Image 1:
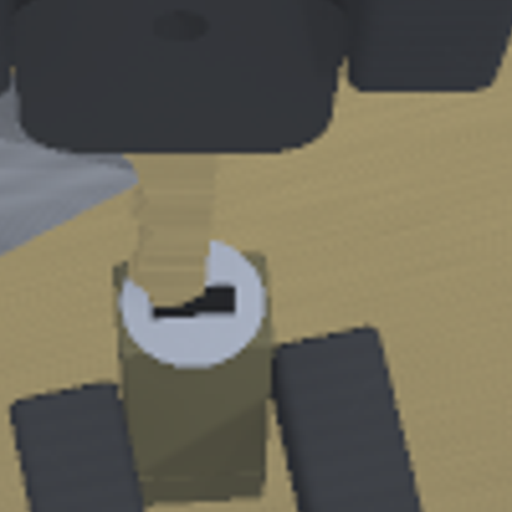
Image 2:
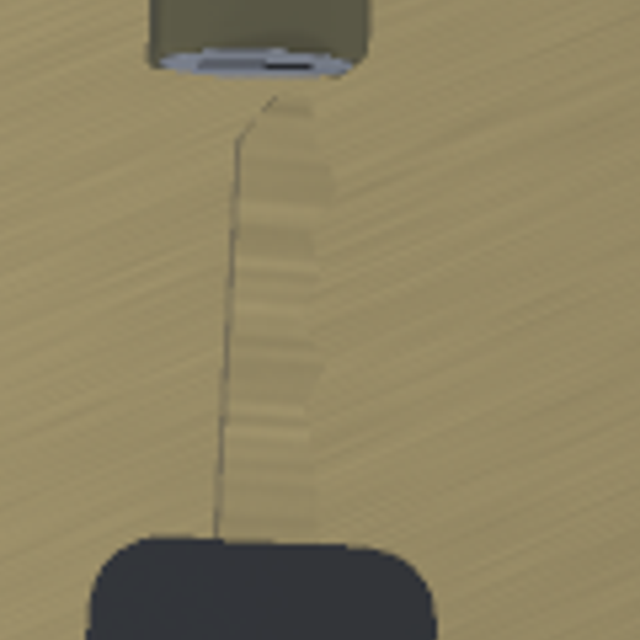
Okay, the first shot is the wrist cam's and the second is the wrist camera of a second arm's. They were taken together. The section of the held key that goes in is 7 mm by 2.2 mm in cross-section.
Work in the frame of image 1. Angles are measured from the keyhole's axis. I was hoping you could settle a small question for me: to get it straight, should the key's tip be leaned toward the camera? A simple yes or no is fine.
Yes

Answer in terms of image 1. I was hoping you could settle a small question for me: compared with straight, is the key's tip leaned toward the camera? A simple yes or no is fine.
No

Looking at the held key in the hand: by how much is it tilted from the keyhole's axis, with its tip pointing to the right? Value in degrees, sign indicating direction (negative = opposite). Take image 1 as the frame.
-2

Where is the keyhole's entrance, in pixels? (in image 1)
(192, 301)

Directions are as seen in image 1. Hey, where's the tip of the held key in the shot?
(164, 294)

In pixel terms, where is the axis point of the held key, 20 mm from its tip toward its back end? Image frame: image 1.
(170, 193)

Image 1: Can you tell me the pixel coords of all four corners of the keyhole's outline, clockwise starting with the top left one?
(148, 289), (234, 284), (236, 313), (151, 319)

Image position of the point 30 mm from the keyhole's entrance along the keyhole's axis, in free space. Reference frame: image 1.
(189, 131)

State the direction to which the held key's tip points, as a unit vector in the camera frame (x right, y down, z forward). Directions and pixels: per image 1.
[0.01, 0.36, 0.93]

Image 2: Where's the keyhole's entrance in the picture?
(255, 64)

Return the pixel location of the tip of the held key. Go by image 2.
(291, 97)

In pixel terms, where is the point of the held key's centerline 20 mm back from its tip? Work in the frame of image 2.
(275, 392)

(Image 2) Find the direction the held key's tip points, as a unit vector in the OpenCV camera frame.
[0.06, -1.00, 0.07]

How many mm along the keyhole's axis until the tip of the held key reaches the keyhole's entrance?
2.2 mm

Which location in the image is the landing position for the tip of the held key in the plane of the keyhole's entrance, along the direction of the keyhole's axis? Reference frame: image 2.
(292, 65)

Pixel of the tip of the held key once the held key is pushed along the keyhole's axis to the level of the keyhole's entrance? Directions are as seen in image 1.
(165, 305)

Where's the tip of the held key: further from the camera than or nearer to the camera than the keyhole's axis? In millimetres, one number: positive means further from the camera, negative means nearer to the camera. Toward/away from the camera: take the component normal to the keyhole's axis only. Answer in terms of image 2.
+0.1
